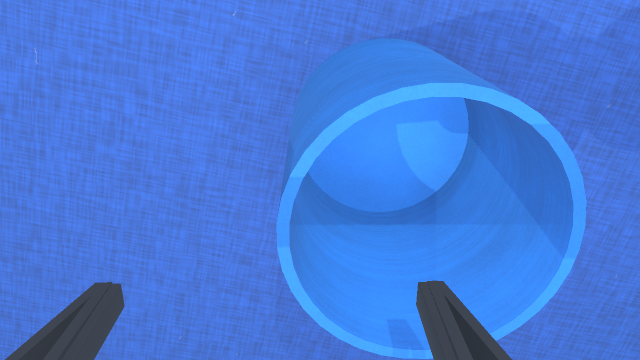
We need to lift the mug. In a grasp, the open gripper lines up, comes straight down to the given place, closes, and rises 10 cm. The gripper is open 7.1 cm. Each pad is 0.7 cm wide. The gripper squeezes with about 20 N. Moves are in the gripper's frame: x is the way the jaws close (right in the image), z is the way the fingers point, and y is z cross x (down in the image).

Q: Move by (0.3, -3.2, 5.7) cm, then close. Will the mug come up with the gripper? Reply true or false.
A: true

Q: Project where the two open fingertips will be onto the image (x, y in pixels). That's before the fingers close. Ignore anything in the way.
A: (180, 106) and (398, 106)

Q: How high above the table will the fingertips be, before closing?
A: 6.6 cm

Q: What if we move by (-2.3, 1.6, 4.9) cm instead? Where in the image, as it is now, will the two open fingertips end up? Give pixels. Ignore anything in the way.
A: (113, 250) and (319, 249)

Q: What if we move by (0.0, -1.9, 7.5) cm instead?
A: (188, 131) and (380, 131)

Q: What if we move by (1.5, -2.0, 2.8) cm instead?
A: (201, 176) and (454, 176)
